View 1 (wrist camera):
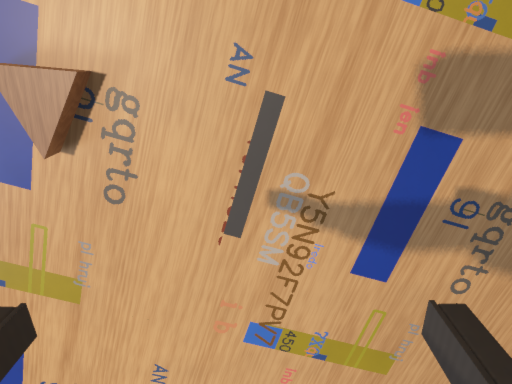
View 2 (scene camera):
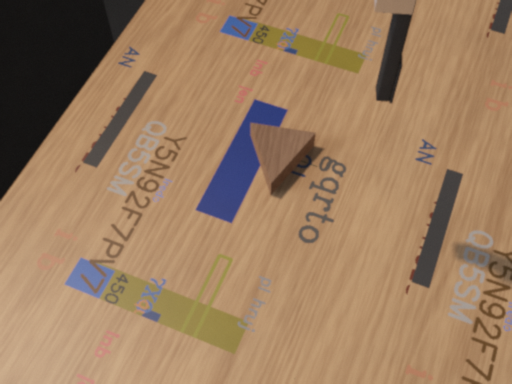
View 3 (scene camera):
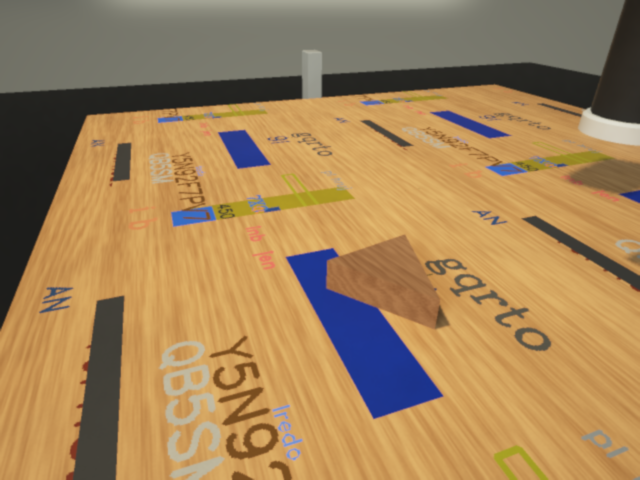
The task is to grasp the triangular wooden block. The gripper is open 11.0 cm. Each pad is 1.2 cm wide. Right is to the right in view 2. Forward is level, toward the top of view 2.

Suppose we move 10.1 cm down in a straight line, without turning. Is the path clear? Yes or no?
Yes
